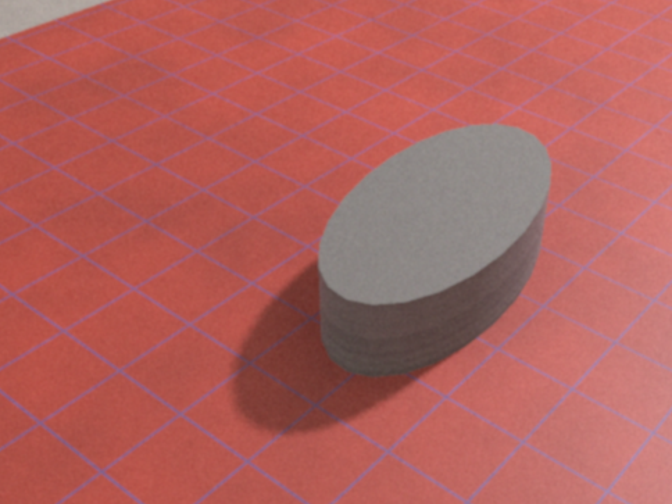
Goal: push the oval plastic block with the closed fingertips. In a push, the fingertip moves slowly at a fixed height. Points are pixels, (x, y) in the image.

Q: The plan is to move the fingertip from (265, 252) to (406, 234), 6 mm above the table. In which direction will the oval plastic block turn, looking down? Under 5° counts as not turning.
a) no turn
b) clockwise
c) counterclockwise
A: b

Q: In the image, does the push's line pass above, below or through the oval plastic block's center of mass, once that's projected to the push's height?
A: Above it

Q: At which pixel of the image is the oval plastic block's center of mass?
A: (440, 237)

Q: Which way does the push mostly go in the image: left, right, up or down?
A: right
